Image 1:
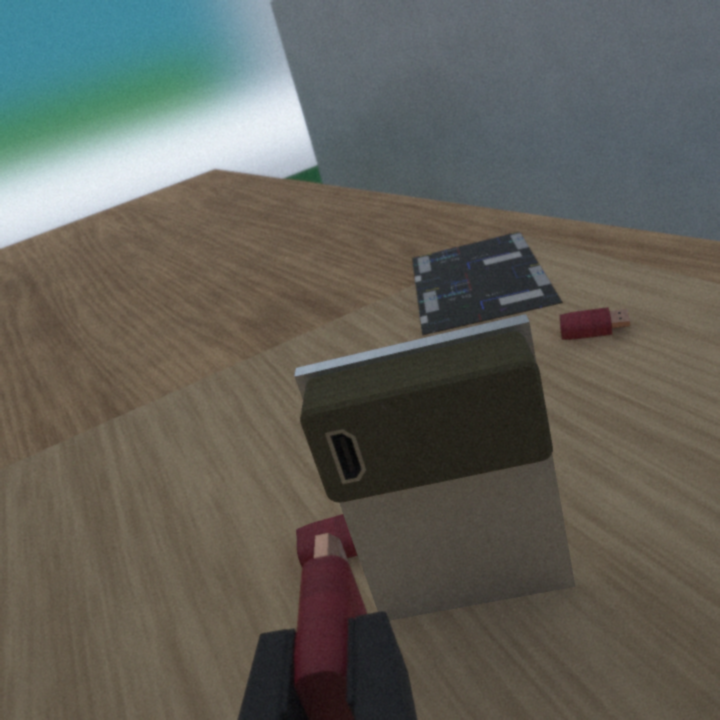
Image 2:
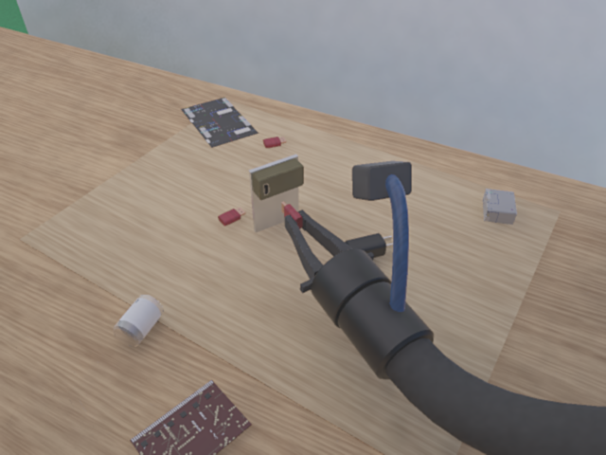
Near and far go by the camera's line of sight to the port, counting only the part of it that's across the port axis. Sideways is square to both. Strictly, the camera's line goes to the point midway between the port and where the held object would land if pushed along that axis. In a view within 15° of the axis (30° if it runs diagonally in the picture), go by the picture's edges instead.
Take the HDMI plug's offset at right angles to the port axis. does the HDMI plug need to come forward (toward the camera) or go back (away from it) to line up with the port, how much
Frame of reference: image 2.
back, 3.6 mm

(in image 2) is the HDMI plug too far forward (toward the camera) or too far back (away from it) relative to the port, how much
too far forward, 3.6 mm

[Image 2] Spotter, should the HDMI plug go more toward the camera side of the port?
No

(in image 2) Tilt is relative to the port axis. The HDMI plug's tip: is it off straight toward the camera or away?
Toward, by 2°.
